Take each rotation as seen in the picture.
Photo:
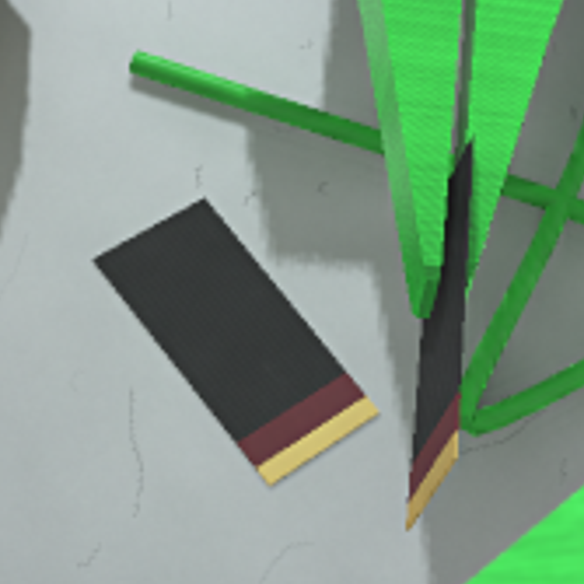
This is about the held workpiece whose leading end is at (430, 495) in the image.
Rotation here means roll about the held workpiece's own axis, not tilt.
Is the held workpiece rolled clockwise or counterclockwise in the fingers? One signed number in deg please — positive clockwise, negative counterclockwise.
8.7
